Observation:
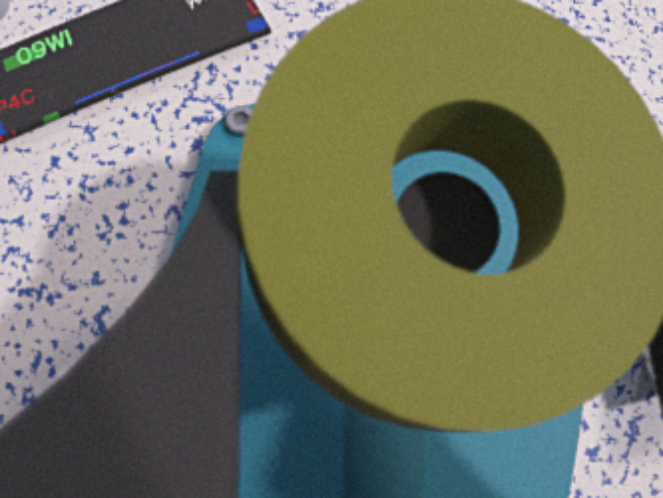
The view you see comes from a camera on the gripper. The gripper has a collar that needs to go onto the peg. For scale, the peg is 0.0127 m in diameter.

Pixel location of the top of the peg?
(448, 223)

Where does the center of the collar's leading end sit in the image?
(445, 223)

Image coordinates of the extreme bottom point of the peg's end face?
(453, 277)

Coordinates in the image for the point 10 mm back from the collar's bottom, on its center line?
(473, 193)

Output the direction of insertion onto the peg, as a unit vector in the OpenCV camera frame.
[0.00, 0.40, 0.92]

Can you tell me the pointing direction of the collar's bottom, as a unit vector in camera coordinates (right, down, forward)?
[0.00, 0.36, 0.93]

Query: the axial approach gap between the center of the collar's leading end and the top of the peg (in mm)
2.8

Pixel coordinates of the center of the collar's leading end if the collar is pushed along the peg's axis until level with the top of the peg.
(438, 232)

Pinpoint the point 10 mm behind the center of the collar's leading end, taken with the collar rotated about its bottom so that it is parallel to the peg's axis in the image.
(472, 189)

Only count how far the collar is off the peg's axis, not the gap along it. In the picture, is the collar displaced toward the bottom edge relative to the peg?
Yes

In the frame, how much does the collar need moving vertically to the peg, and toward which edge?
1.1 mm, toward the top edge

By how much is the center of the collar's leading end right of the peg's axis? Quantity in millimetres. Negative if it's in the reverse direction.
-1.2

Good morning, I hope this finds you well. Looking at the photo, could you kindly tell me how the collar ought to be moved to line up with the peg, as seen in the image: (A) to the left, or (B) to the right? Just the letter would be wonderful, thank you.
B

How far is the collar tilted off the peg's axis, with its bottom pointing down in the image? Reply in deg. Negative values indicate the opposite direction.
-2

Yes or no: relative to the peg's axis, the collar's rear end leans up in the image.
No
